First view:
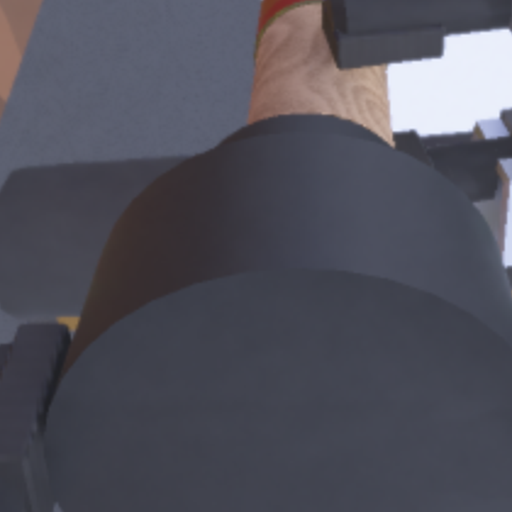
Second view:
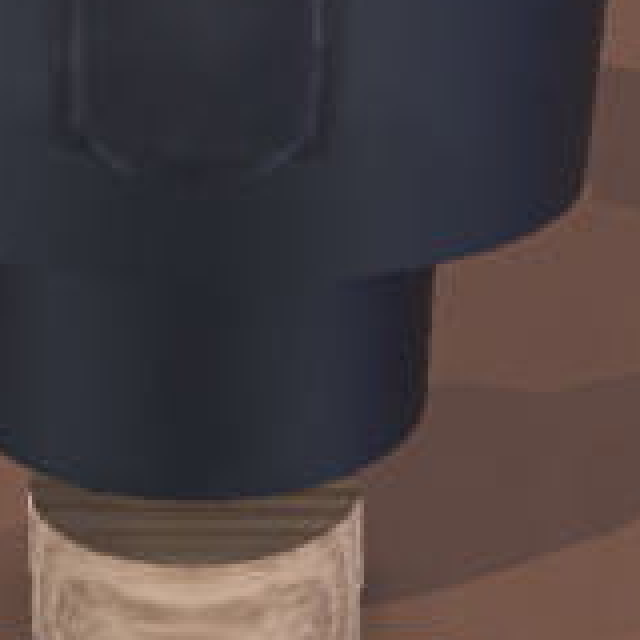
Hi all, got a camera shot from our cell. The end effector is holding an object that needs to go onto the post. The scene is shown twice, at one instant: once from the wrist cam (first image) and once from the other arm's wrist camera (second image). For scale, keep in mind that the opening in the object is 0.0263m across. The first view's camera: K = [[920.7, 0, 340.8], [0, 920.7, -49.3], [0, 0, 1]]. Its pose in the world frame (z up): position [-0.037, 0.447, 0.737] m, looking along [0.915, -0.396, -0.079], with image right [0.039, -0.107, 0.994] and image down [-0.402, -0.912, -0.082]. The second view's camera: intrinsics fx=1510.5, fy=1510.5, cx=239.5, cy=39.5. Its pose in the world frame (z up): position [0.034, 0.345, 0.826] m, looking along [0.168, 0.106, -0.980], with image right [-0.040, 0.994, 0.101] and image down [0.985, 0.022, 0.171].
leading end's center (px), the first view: (303, 207)
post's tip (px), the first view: (318, 177)
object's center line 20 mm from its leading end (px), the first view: (302, 304)
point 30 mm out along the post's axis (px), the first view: (314, 324)
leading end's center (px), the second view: (191, 380)
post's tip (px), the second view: (196, 475)
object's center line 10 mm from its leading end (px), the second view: (195, 258)
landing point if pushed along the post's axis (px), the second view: (192, 461)
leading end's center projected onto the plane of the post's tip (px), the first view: (305, 179)
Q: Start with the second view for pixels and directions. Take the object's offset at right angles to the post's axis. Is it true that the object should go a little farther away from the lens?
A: No
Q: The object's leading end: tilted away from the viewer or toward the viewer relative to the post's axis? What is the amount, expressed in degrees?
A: 1.3° away
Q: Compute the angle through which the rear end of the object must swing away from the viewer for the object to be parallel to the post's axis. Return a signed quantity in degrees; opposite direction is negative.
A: 1.3
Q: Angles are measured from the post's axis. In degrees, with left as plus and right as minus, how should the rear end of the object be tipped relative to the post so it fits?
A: +1.9°
